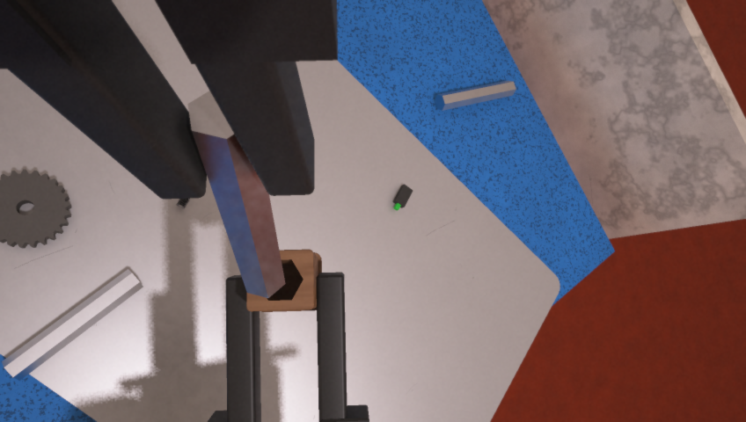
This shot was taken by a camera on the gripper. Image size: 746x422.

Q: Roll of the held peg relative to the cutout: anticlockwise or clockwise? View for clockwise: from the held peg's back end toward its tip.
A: clockwise

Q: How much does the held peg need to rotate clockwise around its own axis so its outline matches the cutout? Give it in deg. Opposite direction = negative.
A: -17

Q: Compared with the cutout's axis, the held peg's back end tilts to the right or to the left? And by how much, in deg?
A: 1 degree right

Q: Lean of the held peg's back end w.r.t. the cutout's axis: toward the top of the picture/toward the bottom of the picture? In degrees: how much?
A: 23 degrees up

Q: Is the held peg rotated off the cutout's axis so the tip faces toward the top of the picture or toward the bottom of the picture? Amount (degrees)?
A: 23 degrees down

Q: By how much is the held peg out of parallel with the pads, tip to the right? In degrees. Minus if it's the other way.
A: -4
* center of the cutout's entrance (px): [280, 280]
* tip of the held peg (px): [264, 278]
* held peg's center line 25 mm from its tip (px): [257, 251]
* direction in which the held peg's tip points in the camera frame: [-0.06, 0.53, 0.85]

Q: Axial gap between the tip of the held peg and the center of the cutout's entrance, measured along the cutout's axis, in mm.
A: Hard to tell when looking along the axis: probably 13 to 40 mm. A side view would help.
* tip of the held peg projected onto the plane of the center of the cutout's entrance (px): [271, 279]
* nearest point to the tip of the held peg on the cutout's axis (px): [273, 278]
